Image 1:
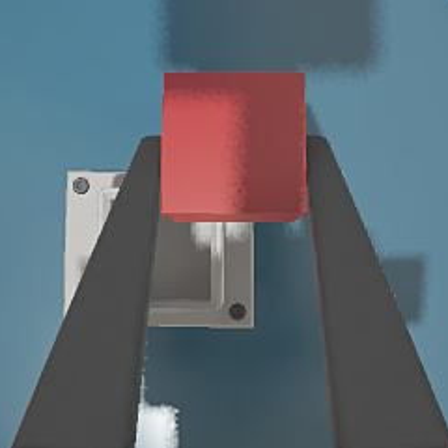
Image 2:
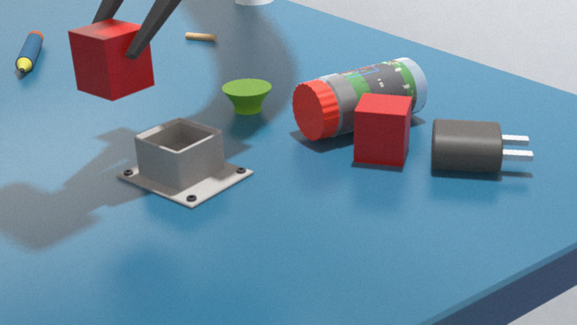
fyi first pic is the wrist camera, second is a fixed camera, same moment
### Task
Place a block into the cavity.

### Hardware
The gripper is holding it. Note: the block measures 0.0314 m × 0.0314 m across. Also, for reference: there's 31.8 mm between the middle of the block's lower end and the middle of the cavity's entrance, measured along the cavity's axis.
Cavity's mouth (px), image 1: (158, 250)
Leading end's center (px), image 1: (234, 163)
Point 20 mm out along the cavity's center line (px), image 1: (150, 249)
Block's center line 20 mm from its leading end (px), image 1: (234, 151)
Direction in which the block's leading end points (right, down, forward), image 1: [0.00, 0.27, 0.96]
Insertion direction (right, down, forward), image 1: [0.00, 0.27, 0.96]
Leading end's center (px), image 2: (116, 87)
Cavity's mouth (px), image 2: (178, 133)
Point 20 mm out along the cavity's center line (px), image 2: (175, 103)
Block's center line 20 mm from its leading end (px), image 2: (111, 54)
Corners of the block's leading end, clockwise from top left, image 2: (77, 90), (119, 75), (154, 85), (112, 101)
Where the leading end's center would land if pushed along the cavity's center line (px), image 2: (123, 137)
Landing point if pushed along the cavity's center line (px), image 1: (234, 177)
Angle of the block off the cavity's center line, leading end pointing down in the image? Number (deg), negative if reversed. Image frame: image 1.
0
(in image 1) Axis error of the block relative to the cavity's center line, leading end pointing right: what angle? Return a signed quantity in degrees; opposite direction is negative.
0
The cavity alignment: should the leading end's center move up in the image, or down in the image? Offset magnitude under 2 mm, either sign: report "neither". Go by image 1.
Down
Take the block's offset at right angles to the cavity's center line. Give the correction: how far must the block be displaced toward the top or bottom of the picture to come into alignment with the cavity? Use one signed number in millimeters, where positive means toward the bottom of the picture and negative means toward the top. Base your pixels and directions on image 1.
+23.2 mm
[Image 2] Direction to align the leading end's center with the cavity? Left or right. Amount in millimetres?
32.7 mm right
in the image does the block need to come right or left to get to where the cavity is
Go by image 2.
right
